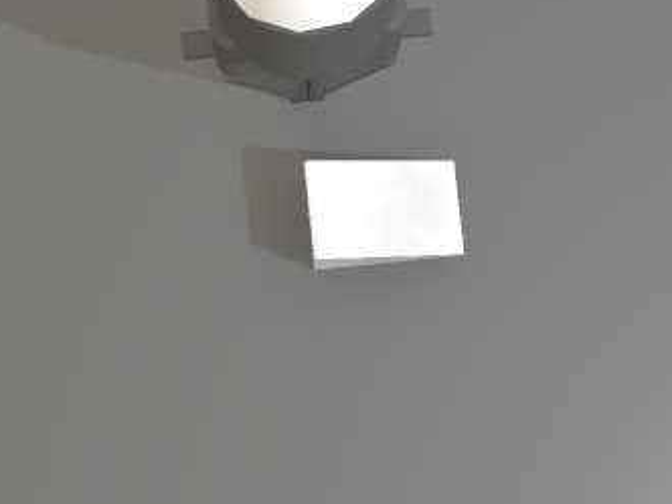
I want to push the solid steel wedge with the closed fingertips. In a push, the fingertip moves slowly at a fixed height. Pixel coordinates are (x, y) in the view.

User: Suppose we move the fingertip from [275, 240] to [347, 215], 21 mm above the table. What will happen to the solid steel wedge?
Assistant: It slides along with almost no turn.
